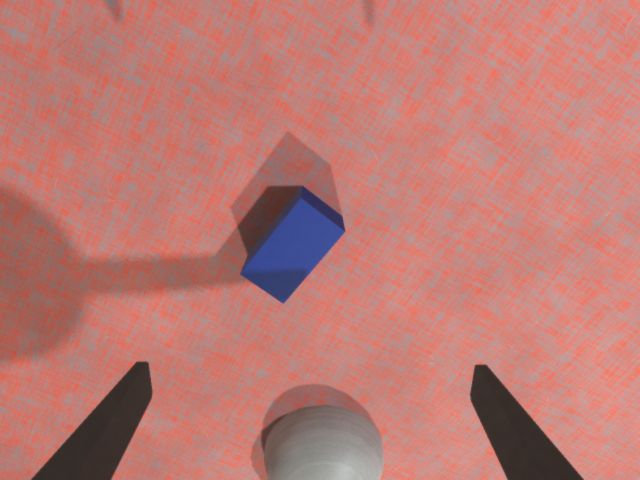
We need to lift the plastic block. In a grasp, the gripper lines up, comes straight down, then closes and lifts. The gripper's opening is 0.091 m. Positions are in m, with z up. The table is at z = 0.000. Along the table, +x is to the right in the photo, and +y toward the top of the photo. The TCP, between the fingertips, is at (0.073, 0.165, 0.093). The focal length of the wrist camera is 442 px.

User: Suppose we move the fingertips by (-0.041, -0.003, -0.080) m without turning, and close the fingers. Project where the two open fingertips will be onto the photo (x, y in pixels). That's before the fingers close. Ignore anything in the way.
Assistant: (121, 272) and (322, 274)

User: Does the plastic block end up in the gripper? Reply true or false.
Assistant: false

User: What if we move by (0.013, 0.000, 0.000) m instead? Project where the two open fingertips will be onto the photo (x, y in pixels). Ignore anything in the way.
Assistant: (198, 377) and (519, 379)

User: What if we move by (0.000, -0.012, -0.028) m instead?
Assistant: (183, 355) and (442, 358)

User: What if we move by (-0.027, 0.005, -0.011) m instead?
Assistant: (73, 340) and (374, 343)

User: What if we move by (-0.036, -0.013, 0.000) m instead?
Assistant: (34, 416) and (346, 418)

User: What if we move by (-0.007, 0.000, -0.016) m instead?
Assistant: (146, 345) and (434, 348)

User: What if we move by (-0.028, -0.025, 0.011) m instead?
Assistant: (50, 478) and (376, 479)

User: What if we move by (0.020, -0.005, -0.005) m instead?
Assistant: (227, 380) and (533, 383)
